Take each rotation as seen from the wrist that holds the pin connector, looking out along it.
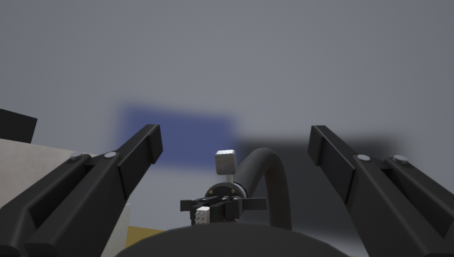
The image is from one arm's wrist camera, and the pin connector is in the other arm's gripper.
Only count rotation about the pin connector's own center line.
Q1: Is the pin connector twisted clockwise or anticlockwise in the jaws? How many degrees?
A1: Anticlockwise, 5 degrees
